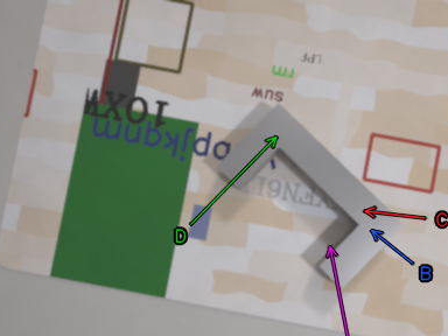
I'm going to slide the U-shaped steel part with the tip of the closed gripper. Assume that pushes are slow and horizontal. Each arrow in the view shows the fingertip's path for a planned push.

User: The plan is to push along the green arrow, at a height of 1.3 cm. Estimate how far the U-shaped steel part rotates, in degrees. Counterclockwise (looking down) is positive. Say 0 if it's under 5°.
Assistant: -30
